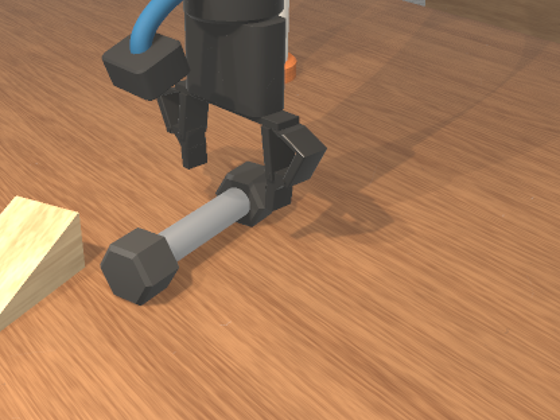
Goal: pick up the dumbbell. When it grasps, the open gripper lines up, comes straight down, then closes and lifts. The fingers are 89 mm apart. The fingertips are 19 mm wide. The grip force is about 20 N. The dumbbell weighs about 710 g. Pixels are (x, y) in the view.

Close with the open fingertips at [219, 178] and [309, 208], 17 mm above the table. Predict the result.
It swings in the fingers, since they grip too far from its center of mass.
